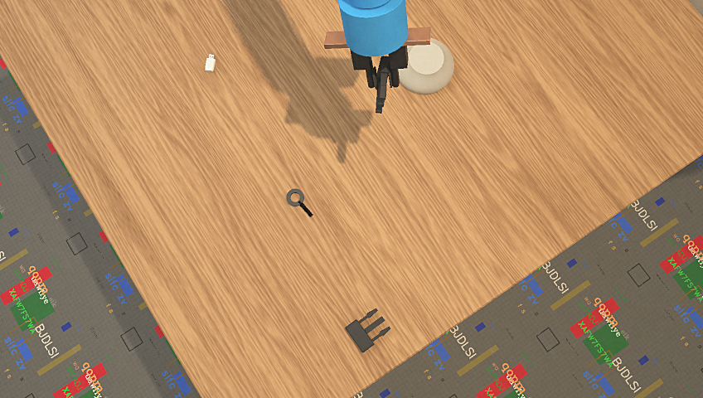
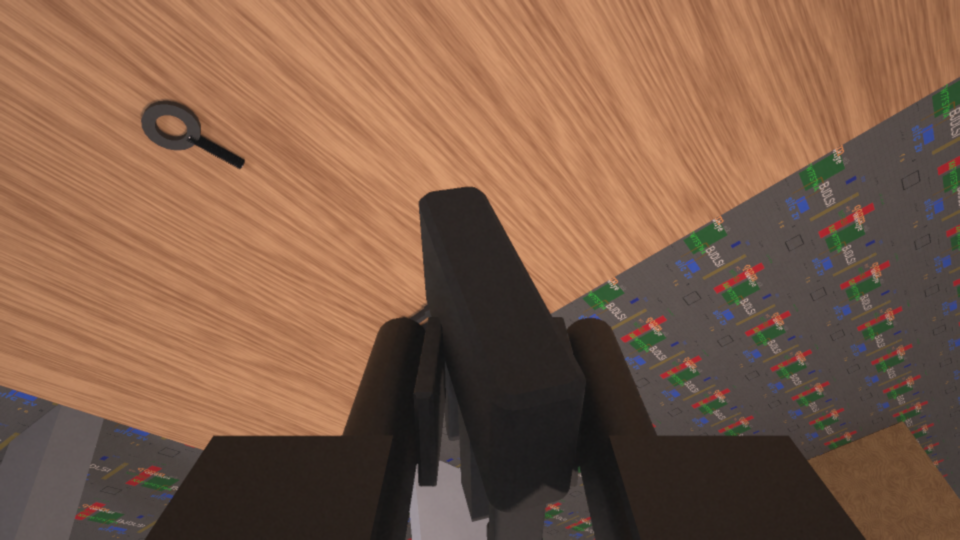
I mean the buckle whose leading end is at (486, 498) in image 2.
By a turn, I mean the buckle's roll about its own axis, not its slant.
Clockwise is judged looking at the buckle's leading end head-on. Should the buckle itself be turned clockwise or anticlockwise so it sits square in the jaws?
Anticlockwise
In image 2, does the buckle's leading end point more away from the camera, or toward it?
Away
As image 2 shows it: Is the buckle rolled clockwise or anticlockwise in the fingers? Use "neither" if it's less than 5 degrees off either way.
Anticlockwise
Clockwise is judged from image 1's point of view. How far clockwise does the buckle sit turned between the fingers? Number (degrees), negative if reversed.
15
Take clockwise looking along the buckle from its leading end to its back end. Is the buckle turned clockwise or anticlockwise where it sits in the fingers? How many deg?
Clockwise, 15 degrees
